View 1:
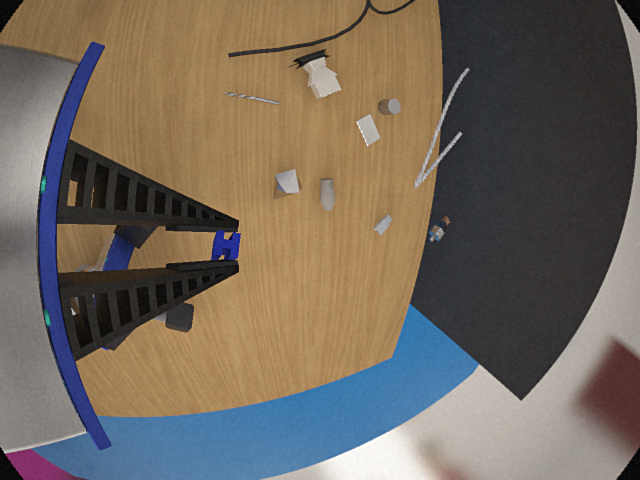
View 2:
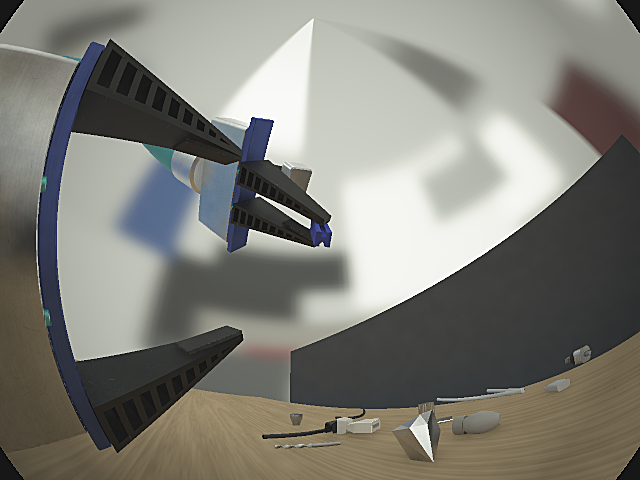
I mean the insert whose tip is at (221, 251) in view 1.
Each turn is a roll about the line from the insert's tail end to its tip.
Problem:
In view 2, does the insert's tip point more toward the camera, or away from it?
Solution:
Toward

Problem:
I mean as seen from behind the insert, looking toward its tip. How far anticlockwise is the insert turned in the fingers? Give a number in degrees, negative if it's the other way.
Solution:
-8.7

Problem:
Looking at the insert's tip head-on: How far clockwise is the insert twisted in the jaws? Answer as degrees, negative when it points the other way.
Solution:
-8.7

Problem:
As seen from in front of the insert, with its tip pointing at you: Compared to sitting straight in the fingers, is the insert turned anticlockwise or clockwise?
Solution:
Anticlockwise
